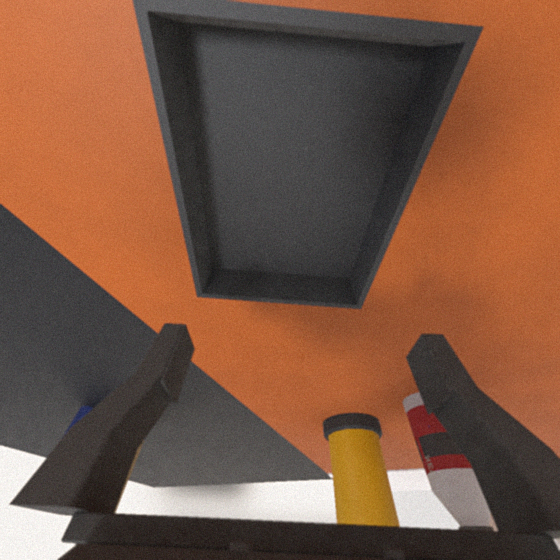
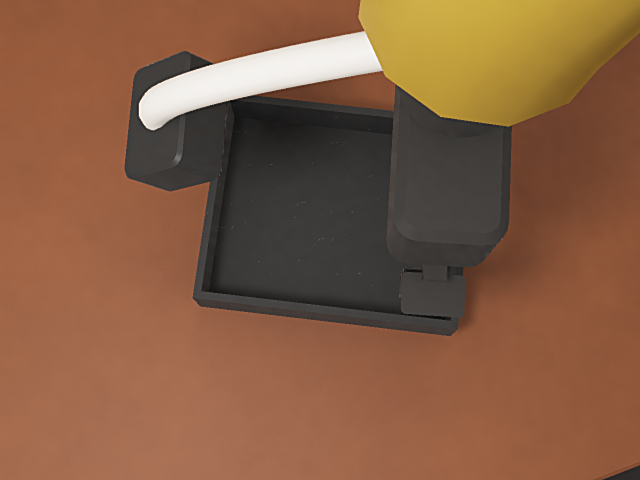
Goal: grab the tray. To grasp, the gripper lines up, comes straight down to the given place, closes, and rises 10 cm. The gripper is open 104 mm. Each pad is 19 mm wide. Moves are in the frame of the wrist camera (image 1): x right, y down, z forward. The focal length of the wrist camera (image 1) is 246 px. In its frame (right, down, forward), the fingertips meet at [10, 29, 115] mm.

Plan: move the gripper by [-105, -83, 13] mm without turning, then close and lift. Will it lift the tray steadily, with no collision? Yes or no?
Yes

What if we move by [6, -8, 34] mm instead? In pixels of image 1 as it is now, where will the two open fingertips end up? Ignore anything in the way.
[220, 311] and [392, 318]

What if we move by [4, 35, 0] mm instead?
[198, 410] and [421, 420]
